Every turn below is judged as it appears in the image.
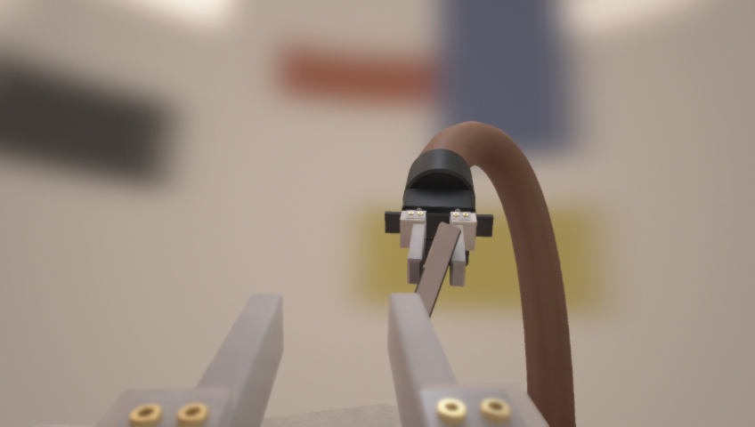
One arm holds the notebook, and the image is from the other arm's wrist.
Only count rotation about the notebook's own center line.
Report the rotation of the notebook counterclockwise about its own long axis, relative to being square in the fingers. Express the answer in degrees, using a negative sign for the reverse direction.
-18
